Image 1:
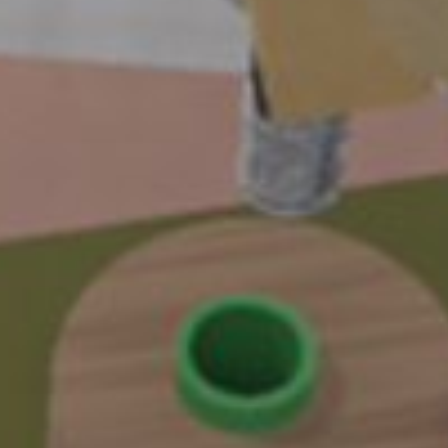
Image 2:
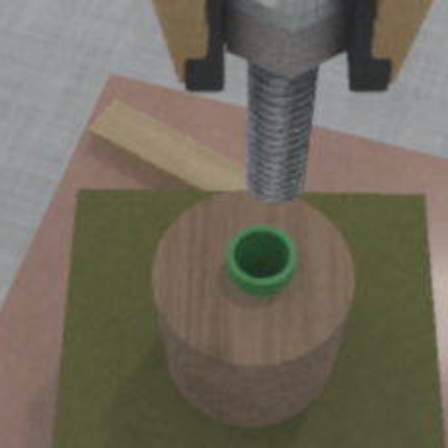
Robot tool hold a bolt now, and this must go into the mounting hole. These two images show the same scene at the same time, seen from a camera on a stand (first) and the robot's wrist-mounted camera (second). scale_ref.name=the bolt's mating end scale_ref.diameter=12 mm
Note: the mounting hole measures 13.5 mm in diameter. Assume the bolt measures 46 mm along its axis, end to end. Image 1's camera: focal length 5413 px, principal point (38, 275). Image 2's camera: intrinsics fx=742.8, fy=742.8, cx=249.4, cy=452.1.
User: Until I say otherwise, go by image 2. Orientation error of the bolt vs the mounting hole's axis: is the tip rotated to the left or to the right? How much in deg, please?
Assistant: 0 degrees

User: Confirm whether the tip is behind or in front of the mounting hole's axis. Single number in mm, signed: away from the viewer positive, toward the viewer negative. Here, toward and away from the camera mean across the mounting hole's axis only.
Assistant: -3

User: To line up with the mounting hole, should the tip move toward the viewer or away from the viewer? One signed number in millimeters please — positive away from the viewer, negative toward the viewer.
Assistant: 3

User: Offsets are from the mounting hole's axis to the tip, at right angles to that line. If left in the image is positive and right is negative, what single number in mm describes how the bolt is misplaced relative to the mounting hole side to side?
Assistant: -2 mm
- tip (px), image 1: (288, 177)
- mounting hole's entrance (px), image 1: (245, 350)
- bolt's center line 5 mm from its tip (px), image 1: (291, 150)
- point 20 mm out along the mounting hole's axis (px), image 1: (257, 248)
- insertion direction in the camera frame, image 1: [-0.03, 0.59, 0.81]
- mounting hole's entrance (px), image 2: (261, 254)
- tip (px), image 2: (275, 181)
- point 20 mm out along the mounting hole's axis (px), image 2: (264, 200)
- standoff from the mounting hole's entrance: 30 mm
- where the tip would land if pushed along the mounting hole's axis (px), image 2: (268, 266)
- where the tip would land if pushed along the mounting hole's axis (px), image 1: (270, 334)
